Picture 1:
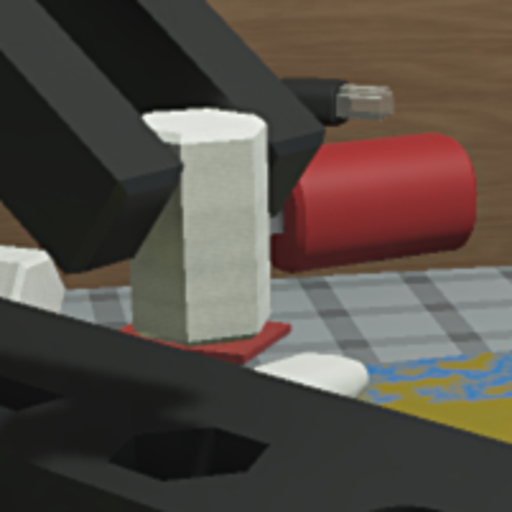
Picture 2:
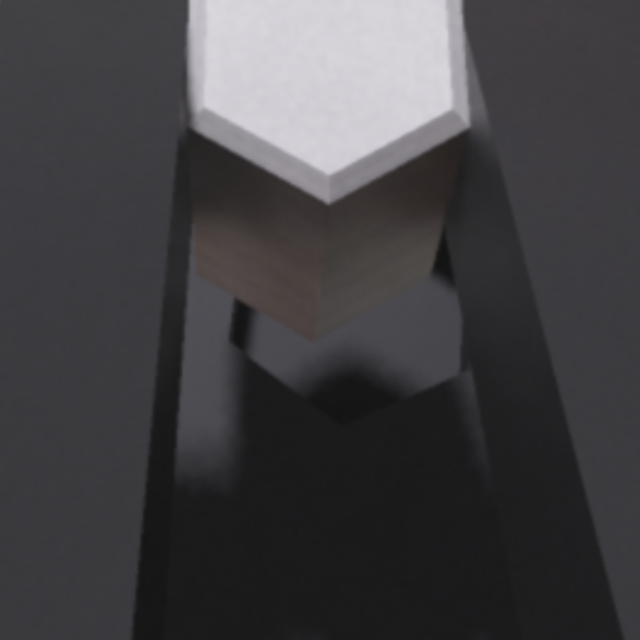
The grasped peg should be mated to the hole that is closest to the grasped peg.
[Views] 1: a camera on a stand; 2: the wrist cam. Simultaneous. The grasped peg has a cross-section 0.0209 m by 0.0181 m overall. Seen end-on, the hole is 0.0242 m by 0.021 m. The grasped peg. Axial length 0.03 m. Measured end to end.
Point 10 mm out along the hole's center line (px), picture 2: [360, 247]
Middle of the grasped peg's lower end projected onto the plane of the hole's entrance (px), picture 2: [305, 290]
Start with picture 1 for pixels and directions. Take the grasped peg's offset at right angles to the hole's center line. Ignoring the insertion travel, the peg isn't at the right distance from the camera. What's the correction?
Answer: Bring it closer to the camera.
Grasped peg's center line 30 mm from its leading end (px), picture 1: [195, 124]
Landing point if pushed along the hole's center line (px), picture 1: [207, 444]
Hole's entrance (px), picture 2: [354, 287]
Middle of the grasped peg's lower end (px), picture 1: [203, 329]
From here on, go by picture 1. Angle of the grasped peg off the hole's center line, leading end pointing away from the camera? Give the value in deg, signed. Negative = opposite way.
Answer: 0
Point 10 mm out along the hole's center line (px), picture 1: [186, 388]
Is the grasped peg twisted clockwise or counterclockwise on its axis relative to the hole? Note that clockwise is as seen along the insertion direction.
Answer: Counterclockwise
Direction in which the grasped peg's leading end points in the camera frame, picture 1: [-0.01, 0.94, 0.33]
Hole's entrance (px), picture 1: [189, 453]
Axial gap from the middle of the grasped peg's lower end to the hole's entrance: 17.8 mm
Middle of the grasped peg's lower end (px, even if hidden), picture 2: [311, 216]
